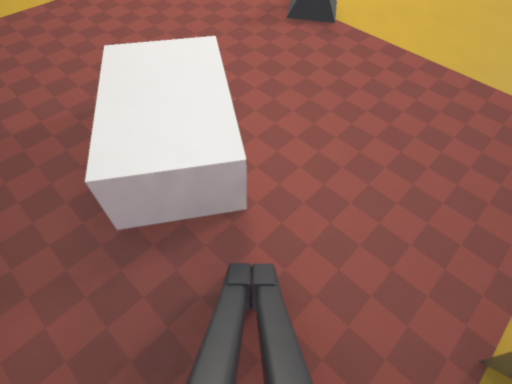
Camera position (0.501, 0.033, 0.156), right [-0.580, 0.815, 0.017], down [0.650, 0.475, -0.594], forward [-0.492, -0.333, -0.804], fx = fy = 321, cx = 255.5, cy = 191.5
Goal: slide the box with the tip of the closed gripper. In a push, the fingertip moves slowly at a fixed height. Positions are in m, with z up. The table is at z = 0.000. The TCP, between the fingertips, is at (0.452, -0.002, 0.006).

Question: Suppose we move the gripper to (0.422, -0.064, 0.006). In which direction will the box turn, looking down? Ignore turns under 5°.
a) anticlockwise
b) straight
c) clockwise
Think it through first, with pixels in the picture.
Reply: The push goes from (251, 275) to (196, 179).
In the picture, it goes mostly up.
The center of mass is at (171, 122). Projected to the push's height, it's at (175, 140).
The push's line passes through the center of mass.
Pushing up, through the center of mass, slides it with almost no turn.
Answer: b

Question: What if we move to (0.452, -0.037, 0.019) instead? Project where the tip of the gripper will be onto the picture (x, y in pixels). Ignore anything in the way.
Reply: (192, 225)

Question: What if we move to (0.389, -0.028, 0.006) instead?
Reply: (276, 171)
